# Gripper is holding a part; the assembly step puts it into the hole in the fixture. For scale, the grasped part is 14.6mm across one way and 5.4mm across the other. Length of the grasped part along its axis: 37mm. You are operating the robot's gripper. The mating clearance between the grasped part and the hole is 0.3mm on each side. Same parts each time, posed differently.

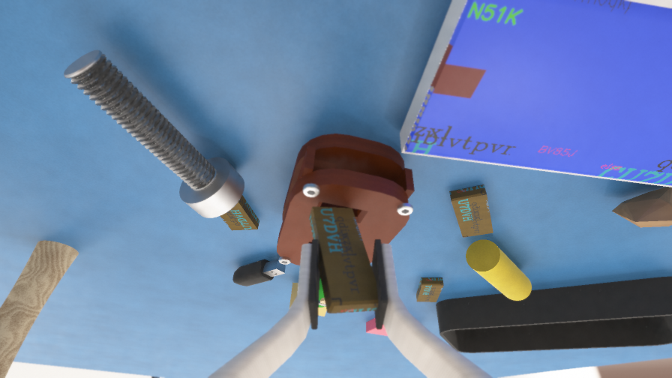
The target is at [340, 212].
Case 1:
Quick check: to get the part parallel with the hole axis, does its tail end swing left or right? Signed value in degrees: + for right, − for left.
-13.9

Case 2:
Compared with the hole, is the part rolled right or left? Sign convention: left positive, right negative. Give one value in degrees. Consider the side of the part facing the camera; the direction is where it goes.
-0.3

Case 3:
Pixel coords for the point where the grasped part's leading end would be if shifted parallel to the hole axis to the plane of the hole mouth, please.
[330, 205]

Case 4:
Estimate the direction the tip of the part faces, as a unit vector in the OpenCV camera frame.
[-0.20, -0.66, 0.73]

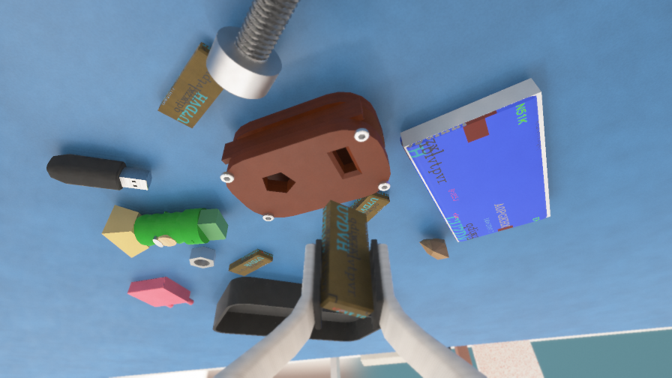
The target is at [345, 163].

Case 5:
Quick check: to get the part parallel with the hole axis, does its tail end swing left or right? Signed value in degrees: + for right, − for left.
2.3

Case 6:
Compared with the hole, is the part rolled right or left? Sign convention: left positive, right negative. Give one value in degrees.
38.9

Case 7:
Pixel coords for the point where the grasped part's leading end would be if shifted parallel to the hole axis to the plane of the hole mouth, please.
[340, 155]

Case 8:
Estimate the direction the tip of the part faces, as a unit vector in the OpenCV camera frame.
[0.00, -0.68, 0.73]

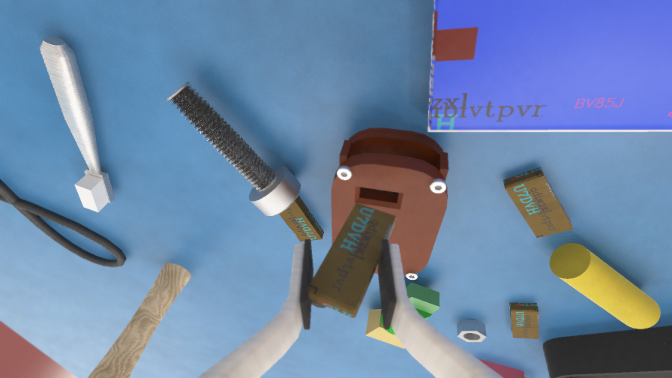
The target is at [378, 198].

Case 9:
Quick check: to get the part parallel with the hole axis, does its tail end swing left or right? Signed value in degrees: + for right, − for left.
12.8

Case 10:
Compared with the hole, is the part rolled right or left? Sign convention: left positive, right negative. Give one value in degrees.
0.0

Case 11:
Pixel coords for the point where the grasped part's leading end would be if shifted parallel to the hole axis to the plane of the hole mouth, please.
[380, 187]

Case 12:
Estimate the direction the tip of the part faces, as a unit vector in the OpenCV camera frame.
[0.42, -0.63, 0.65]

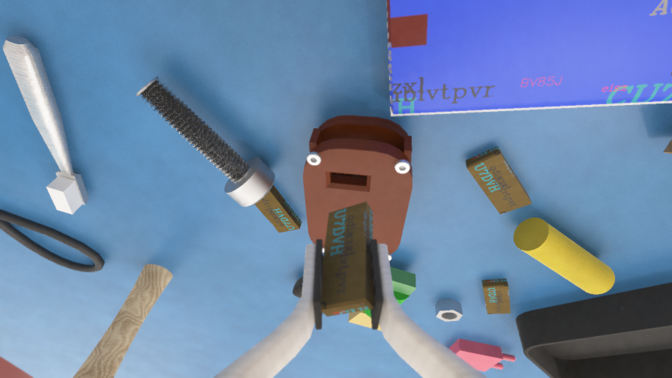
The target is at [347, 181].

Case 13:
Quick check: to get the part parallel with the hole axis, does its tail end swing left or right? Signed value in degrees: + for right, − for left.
-3.7

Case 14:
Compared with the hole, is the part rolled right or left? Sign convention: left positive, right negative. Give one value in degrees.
27.6

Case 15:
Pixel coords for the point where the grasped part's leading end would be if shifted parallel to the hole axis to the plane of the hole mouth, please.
[356, 173]

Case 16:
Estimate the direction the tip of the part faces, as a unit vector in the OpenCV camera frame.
[0.07, -0.67, 0.74]

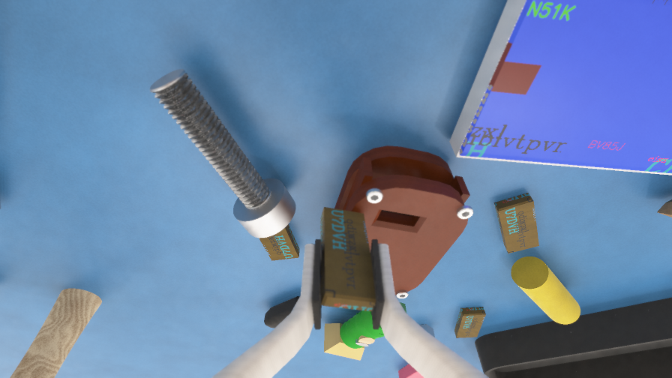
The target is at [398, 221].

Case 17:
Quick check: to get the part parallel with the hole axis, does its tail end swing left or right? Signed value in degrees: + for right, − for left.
-3.4

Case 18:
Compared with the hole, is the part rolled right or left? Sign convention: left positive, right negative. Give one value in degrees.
-0.4

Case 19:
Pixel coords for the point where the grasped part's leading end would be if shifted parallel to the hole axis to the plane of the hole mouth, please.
[342, 213]

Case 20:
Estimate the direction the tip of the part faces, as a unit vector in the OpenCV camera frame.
[-0.04, -0.57, 0.82]

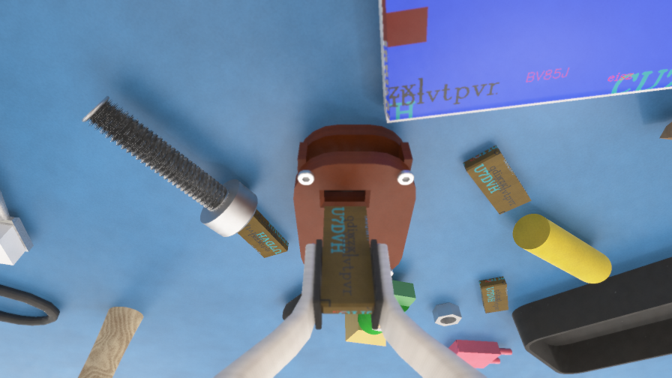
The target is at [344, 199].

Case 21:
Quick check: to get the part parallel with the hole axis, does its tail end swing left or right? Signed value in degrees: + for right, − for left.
0.0

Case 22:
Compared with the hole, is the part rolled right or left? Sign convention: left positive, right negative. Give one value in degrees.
0.0

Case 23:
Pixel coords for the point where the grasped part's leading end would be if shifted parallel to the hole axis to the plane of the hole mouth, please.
[344, 199]

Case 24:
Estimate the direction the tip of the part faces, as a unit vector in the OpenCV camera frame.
[0.00, -0.68, 0.73]

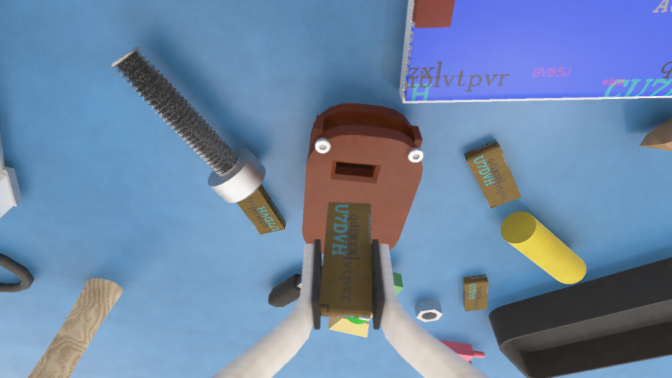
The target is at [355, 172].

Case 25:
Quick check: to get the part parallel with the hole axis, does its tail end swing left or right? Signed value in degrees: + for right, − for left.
2.8

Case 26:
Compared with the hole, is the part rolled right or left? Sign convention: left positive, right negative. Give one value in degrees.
6.3

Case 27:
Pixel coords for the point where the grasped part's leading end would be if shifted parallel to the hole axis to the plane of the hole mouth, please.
[348, 174]

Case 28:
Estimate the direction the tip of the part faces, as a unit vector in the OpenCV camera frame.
[0.05, -0.78, 0.62]
